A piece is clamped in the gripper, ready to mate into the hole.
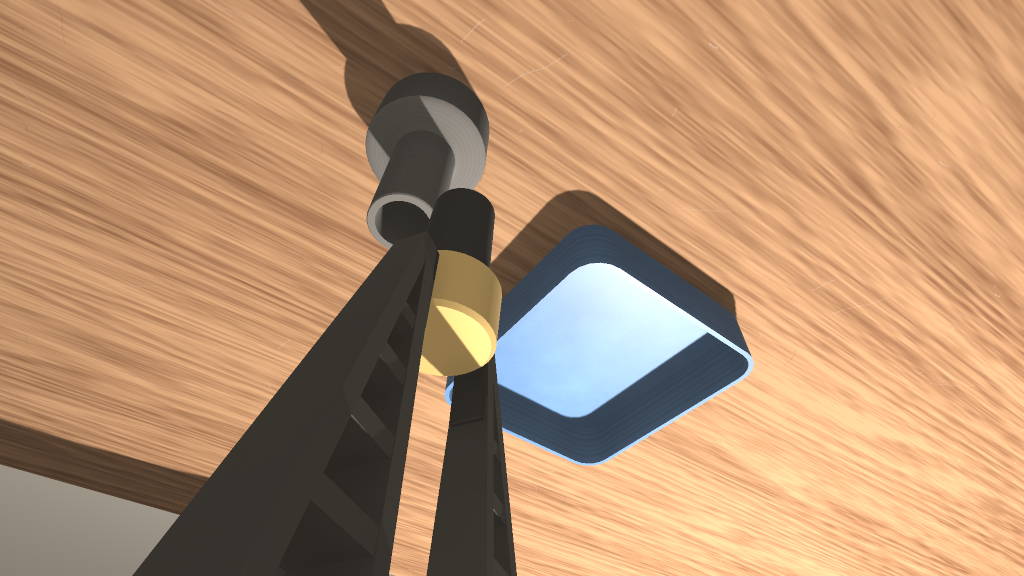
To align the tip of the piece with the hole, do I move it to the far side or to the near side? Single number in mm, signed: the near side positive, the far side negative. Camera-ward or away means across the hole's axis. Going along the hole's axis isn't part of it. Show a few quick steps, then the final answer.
Tip at [464, 213], hole at [403, 225]
Gap along the axis ≈ 22.0 mm
Pushed straight in, it lands at [471, 173]
Its miss has a component of 68.3 px to the near side
Scale that way ≈ 2.7 px/mm
Offset = 68.3 / 2.7 = 25.3 mm
So: -25.3

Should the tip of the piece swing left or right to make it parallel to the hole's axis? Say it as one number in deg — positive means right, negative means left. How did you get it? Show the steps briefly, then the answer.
Tip at [464, 213]
30 mm back along its center line: [447, 292]
If it were straight, that would be at [451, 286]
The difference has a component of 2.1 px left
At about 4.41 px/mm, that's 2.1 / 4.41 = 0.5 mm
Its back end leans asin(0.5 / 30) = 1° that way, so its tip points right
So: -1

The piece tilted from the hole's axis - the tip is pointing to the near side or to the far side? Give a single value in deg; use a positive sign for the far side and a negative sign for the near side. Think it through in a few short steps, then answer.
If it were straight, the piece would be seen about 34° from end-on
It's seen about 38° from end-on
Its back end leans 38 - 34 = 4° to the far side, so its tip points to the near side
So: -4

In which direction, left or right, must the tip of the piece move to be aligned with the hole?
Left

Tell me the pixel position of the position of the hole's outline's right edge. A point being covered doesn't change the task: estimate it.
[430, 232]

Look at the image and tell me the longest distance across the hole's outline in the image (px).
58 px

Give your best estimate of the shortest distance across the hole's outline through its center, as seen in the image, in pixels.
45 px
